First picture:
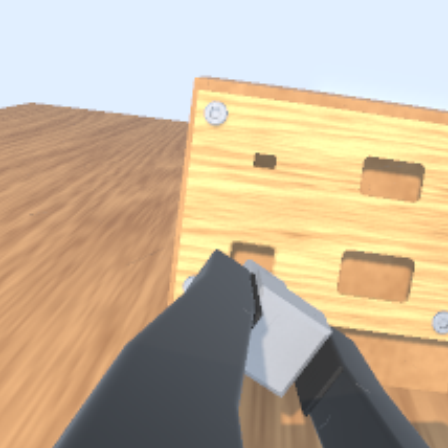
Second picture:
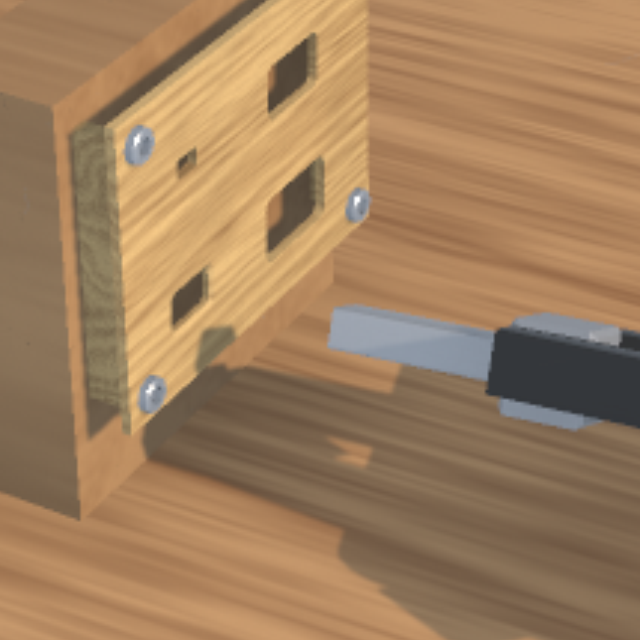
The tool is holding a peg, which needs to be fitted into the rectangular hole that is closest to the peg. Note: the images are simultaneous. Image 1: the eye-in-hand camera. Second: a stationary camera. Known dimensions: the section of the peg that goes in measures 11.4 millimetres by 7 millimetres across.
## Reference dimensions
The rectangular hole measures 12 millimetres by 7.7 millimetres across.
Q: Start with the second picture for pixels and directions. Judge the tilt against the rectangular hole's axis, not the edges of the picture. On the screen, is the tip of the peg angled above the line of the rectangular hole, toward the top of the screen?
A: No
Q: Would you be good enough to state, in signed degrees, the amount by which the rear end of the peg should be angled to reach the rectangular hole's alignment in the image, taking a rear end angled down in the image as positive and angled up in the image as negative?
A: +6°
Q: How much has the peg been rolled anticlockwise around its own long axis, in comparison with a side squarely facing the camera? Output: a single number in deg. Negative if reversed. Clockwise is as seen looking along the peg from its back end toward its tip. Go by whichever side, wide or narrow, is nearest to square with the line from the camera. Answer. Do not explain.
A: +7
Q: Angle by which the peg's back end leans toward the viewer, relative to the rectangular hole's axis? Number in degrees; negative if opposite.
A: -4
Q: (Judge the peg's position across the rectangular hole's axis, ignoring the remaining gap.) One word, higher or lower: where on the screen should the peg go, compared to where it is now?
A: lower
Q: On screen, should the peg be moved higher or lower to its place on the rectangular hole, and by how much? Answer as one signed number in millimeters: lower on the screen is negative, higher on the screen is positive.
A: -4 mm
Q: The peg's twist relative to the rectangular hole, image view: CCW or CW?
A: CW
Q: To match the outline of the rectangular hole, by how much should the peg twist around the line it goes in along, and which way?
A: Anticlockwise, 28°.
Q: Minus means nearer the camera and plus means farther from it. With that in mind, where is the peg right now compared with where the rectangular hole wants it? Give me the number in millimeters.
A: +2 mm
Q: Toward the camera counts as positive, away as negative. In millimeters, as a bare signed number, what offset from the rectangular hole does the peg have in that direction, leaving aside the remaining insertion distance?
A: -2
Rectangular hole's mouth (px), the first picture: (251, 258)
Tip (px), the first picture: (259, 282)
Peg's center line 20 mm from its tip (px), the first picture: (264, 305)
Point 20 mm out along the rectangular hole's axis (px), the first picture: (246, 278)
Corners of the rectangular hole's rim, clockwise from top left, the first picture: (231, 242), (275, 248), (271, 275), (228, 269)
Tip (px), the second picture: (343, 326)
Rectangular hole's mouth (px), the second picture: (192, 300)
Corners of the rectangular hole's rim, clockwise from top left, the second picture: (172, 298), (210, 265), (211, 302), (174, 336)
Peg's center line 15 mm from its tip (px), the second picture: (426, 343)
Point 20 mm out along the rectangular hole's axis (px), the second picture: (292, 332)
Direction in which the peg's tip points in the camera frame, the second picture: [-0.91, -0.17, 0.38]
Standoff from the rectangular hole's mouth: 28 mm
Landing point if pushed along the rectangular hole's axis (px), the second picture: (203, 282)
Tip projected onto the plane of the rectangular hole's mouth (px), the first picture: (265, 255)
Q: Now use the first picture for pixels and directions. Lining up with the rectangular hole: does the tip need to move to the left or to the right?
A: Left
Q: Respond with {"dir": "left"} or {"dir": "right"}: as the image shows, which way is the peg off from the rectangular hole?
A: {"dir": "right"}
